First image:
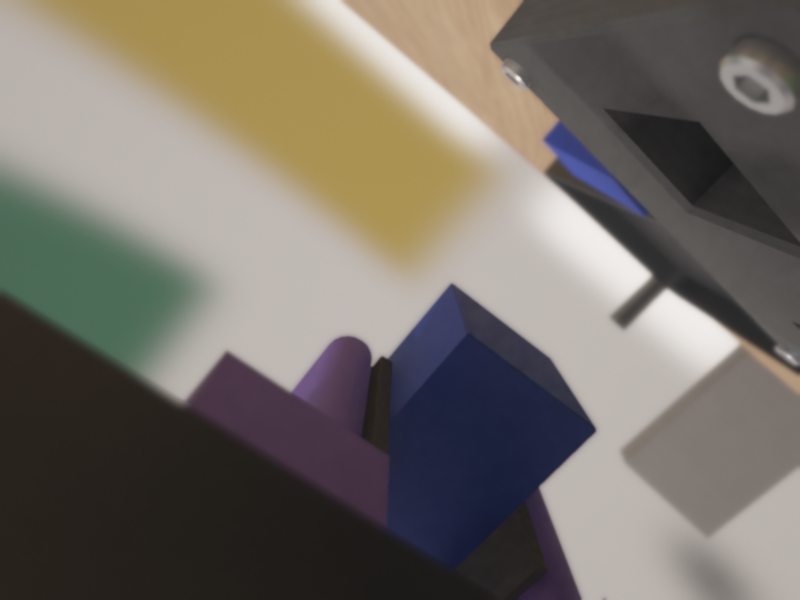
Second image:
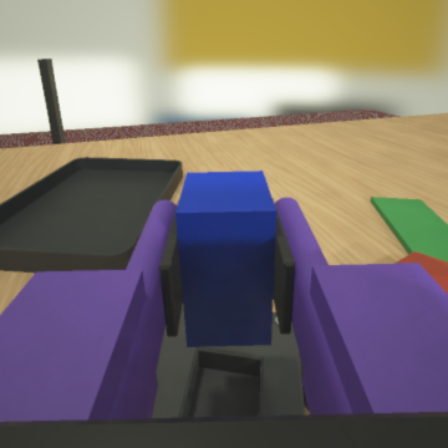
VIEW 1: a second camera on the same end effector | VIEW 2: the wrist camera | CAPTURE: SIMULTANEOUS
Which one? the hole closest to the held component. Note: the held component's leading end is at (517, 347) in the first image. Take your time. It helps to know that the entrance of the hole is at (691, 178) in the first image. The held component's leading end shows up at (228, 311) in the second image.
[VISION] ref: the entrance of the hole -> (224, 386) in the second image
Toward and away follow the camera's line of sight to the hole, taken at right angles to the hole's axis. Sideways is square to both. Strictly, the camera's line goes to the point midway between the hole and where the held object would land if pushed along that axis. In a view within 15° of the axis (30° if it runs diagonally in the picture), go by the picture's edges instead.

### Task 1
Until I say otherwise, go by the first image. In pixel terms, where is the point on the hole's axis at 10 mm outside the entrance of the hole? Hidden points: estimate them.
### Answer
(632, 238)

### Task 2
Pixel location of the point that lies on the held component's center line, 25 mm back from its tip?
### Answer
(408, 465)

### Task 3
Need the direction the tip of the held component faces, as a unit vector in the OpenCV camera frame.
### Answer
[0.62, -0.75, -0.25]

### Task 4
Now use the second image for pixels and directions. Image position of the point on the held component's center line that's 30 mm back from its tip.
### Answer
(226, 221)

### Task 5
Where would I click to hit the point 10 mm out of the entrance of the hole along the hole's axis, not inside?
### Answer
(224, 364)

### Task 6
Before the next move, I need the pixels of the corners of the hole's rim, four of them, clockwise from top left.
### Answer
(198, 348), (260, 357), (258, 435), (180, 421)

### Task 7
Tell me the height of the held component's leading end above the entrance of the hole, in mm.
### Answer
31 mm

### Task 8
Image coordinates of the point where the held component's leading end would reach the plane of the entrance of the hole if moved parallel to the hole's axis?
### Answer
(227, 386)

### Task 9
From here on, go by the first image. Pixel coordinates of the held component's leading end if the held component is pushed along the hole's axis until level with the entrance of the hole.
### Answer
(687, 173)

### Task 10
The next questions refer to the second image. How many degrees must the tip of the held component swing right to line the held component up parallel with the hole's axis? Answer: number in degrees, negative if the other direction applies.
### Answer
-2

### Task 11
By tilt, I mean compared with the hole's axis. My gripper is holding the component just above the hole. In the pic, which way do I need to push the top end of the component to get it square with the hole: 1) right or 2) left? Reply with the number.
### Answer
1

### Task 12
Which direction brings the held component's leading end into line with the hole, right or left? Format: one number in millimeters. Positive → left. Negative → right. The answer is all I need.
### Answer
+1

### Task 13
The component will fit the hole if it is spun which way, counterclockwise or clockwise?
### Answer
clockwise

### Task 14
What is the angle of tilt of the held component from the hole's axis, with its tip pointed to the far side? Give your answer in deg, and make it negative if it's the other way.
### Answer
0

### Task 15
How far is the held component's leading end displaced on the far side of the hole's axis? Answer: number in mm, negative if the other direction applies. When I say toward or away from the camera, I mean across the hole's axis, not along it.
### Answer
0

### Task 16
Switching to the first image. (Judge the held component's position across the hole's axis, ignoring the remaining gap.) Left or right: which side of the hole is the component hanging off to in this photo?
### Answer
left

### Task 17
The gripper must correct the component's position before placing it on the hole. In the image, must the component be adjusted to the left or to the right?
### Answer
To the right

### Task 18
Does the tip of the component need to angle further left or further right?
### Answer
Further right
